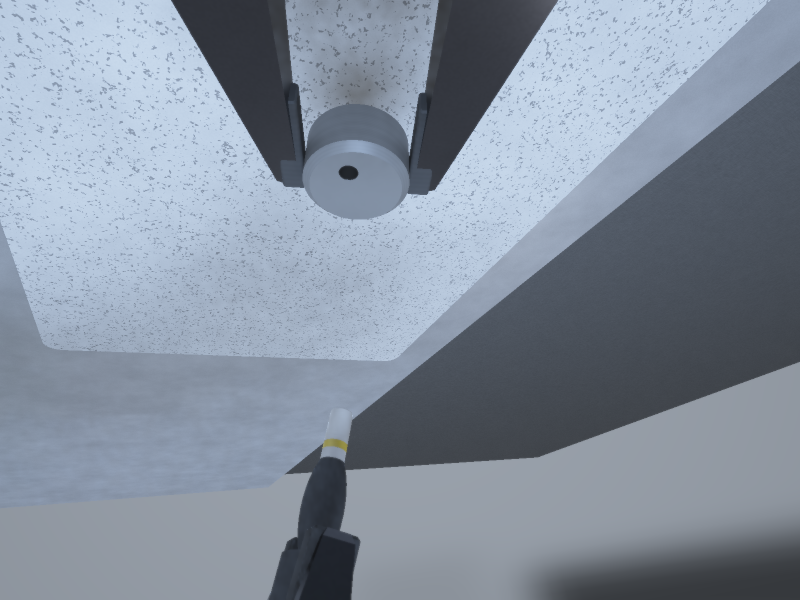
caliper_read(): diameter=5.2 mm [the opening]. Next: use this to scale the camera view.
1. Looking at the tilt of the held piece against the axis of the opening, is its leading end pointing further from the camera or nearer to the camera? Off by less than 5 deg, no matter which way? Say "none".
Further

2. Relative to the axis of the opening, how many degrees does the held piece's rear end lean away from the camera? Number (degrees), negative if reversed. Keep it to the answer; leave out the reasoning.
-9

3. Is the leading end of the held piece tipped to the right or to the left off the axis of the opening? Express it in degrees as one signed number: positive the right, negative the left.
7

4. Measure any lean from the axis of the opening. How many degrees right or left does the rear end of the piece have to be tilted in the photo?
7° right.
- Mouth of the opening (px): (348, 173)
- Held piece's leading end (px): (341, 413)
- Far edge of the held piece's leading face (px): (341, 418)
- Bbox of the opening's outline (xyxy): [339, 165, 358, 180]
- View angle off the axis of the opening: 43 deg
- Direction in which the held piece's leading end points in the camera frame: [0.11, -0.75, 0.65]
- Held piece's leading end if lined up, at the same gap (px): (332, 412)
